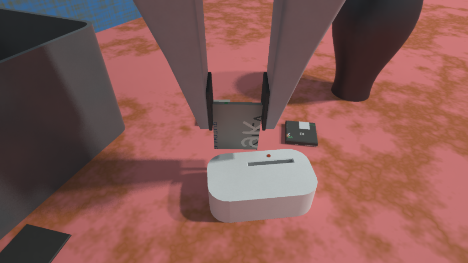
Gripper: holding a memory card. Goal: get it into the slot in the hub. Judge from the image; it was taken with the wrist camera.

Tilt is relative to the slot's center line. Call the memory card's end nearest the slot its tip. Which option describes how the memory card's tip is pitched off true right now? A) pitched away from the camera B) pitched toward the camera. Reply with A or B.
A
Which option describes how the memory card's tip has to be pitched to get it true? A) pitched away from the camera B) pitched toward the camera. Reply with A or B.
B
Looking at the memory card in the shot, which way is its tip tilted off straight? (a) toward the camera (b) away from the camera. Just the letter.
b
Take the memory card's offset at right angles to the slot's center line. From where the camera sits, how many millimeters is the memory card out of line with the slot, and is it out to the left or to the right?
19 mm, to the left
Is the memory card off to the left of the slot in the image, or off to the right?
It's off to the left.
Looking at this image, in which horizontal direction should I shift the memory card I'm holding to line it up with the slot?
To the right.
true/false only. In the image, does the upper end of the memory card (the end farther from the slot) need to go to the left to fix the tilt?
true
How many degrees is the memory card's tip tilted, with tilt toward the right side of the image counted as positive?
-2°
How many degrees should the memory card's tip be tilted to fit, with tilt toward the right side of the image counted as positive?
2°
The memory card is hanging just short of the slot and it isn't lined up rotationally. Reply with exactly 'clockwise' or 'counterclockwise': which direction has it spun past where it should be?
clockwise
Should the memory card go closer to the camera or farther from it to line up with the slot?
Closer
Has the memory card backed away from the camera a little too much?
Yes
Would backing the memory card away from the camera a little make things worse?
Yes
